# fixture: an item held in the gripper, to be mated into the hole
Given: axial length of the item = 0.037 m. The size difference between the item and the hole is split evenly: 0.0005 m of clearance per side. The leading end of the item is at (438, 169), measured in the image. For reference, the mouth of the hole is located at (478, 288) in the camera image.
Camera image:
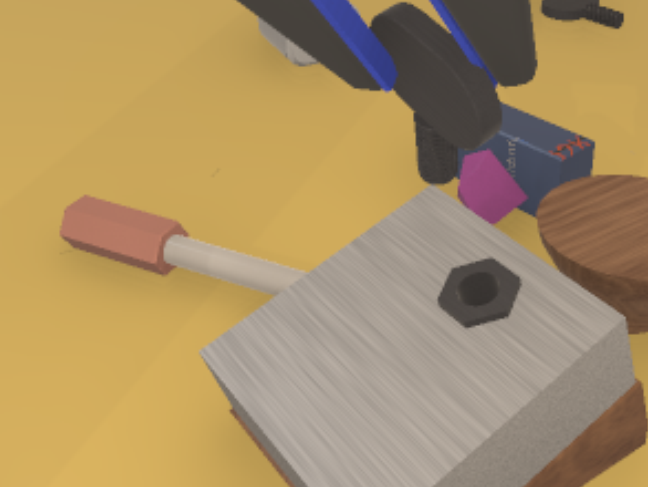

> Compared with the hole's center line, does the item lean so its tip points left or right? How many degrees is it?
Left, 8°
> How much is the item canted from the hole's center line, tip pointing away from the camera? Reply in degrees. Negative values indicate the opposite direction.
14
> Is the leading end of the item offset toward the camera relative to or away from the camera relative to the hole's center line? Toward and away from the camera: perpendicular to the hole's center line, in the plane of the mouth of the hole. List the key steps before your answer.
Tip at (438, 169), hole at (478, 288)
Gap along the axis ≈ 24.4 mm
Pushed straight in, it lands at (463, 255)
Its miss has a component of 36.4 px away from the camera
Scale that way ≈ 3.54 px/mm
Offset = 36.4 / 3.54 = 10.3 mm
Answer: Away
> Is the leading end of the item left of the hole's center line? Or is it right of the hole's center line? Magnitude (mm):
Left, 0.9 mm
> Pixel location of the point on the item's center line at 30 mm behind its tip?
(432, 64)
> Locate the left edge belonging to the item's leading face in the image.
(418, 173)
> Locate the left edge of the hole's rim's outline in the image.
(457, 295)
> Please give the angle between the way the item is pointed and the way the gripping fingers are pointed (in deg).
23°
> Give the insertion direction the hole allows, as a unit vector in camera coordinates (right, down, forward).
[0.22, 0.75, 0.62]
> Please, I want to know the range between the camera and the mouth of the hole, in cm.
19.3 cm
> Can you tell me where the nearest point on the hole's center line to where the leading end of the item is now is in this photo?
(452, 202)
